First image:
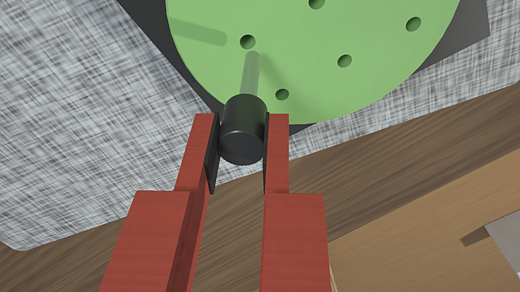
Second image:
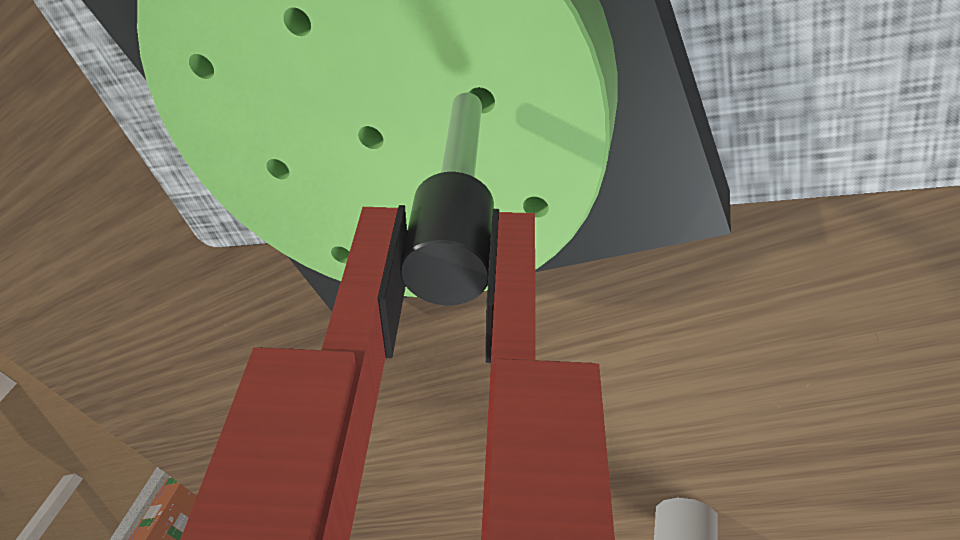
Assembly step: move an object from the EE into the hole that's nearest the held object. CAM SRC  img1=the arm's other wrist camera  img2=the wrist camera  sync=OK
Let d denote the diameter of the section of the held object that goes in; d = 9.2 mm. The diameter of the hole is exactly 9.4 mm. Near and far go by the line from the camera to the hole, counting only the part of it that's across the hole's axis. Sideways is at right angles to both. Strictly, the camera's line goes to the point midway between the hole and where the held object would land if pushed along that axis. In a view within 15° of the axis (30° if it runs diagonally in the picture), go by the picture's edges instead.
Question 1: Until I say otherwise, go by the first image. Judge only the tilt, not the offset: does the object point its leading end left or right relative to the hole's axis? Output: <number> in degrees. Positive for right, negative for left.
11
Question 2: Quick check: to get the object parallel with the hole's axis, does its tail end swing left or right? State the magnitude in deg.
11° right
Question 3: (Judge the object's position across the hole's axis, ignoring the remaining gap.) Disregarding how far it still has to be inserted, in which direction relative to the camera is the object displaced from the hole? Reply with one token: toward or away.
away
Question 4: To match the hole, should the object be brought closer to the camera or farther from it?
Closer
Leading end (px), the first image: [253, 58]
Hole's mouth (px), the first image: [247, 42]
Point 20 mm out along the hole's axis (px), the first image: [251, 59]
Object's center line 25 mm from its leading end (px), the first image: [249, 82]
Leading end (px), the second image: [467, 106]
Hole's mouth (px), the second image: [480, 100]
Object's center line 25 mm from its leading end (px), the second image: [460, 151]
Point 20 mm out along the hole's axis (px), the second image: [465, 133]
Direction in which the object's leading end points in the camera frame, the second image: [0.05, -0.68, 0.73]
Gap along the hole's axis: 11.4 mm
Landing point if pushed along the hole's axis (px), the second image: [476, 88]
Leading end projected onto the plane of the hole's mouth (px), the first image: [250, 48]
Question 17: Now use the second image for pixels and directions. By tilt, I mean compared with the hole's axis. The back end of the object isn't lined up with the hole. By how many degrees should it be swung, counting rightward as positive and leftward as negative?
-10°
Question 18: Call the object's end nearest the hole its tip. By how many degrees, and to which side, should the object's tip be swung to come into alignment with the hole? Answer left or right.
10 degrees, right
